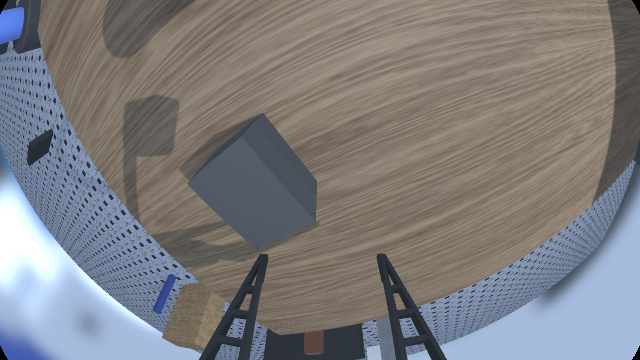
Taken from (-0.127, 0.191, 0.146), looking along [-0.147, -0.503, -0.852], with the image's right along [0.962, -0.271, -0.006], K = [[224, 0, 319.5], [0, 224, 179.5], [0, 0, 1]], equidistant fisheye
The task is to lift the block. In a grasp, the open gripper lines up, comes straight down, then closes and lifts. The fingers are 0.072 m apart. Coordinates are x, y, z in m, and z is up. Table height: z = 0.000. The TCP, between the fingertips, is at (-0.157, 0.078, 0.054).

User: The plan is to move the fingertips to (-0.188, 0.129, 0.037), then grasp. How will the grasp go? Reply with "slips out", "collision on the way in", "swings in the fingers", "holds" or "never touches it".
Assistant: holds

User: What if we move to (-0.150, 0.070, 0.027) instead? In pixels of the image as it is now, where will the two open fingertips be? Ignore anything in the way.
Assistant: (286, 234) and (380, 233)

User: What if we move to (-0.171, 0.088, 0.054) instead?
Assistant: (243, 248) and (354, 250)
